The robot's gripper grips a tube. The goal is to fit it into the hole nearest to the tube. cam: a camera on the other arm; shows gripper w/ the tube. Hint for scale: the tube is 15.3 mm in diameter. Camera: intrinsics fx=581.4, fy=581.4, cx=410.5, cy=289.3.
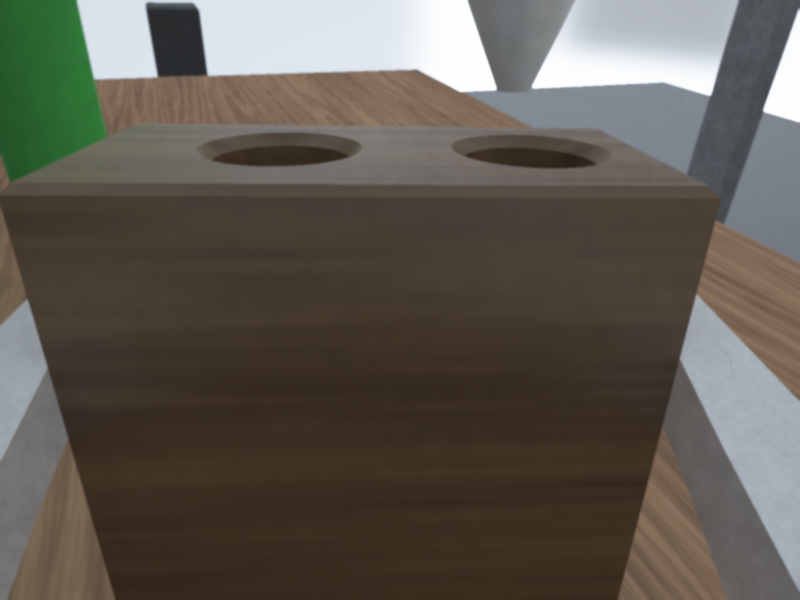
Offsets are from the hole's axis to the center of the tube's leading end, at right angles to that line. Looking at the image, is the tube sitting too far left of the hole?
Yes
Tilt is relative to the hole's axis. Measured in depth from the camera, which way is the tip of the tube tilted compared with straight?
Away from the camera
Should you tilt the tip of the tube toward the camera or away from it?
toward
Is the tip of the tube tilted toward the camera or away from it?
away
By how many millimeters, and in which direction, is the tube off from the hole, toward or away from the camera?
7 mm toward the camera
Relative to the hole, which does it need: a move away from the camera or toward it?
away
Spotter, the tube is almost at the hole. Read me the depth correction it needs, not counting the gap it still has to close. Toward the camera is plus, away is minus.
-7 mm
